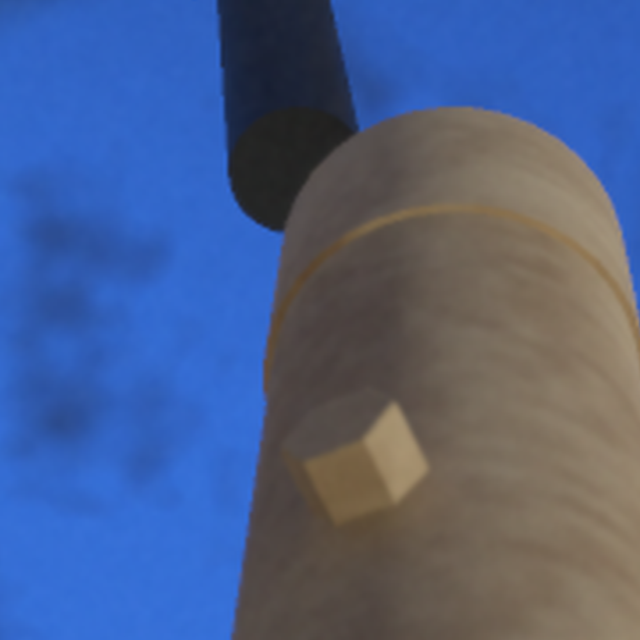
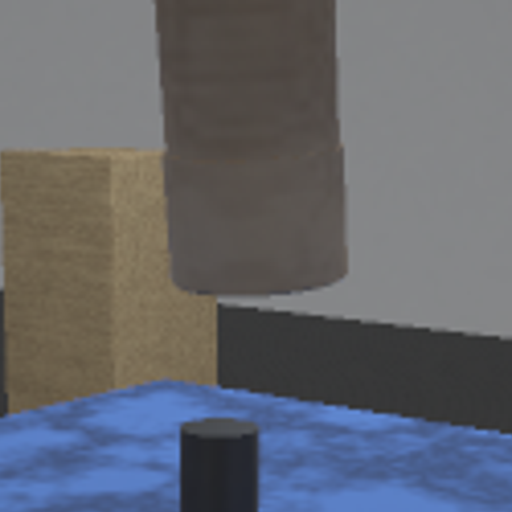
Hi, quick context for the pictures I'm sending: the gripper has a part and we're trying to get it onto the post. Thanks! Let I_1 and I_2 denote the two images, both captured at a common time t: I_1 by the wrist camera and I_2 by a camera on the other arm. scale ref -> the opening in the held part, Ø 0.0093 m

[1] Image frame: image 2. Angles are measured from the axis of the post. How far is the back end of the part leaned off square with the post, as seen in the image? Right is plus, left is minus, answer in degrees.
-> -4°
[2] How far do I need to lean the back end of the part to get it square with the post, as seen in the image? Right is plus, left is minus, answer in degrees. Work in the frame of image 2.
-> 4°
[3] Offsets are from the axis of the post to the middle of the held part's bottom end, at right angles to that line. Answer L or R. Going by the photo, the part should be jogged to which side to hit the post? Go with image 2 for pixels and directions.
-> L
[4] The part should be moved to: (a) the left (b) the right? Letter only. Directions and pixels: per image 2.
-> a
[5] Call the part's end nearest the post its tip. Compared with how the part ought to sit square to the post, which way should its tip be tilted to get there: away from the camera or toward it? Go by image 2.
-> Toward it
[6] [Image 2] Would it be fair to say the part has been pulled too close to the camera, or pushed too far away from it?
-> pushed
